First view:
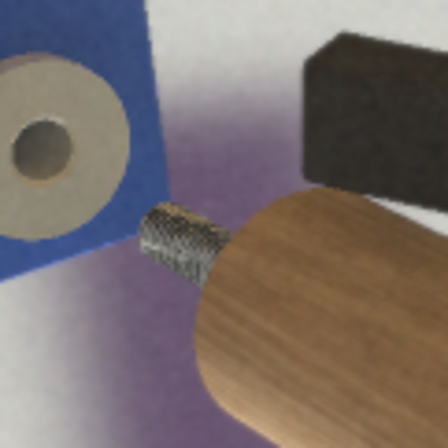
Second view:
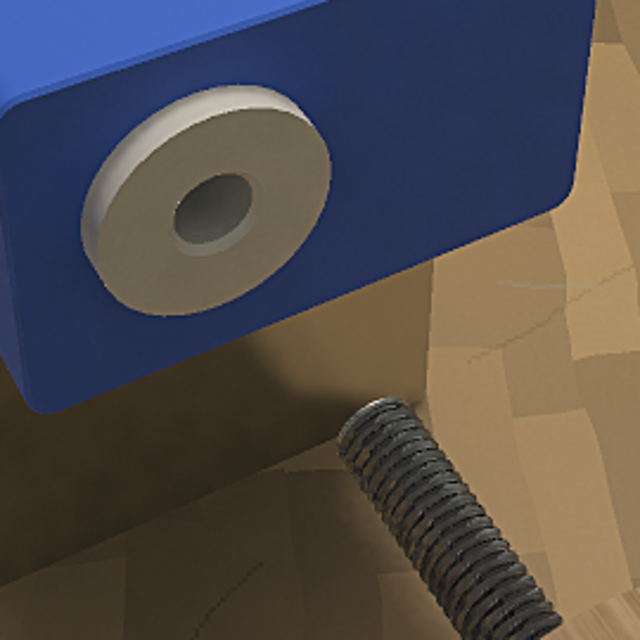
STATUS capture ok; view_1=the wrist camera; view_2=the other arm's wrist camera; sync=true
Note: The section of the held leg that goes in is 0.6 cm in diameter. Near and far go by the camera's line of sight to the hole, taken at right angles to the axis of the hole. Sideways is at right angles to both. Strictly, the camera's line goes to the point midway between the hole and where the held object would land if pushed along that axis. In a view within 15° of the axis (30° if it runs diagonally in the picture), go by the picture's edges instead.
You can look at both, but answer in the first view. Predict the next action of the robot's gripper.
It's lined up and straight, so slide it straight in.
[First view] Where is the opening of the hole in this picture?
x=45, y=152
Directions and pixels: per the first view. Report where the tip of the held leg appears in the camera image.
x=164, y=230
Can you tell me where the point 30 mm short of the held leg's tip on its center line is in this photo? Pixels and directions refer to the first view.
x=356, y=337
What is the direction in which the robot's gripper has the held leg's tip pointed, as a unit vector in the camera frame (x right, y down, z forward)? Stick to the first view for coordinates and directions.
[-0.68, -0.33, 0.66]
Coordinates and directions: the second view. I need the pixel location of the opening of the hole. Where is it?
x=217, y=214
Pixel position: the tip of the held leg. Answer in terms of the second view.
x=372, y=426
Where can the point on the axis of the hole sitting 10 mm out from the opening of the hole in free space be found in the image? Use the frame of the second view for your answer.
x=277, y=298
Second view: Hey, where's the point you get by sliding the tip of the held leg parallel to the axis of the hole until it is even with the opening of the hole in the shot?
x=216, y=209
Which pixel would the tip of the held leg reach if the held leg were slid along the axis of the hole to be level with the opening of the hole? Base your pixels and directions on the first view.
x=47, y=157
